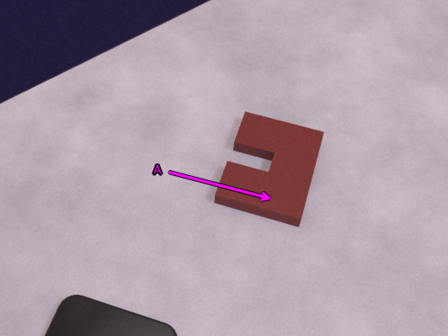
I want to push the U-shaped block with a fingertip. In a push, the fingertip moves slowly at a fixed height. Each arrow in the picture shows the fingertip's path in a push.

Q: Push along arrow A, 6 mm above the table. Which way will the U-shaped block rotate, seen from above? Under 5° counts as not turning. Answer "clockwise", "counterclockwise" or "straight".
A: counterclockwise

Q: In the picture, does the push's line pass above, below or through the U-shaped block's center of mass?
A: Below it

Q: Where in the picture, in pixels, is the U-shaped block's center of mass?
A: (273, 167)

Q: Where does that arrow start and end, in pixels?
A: From (169, 172) to (269, 198)
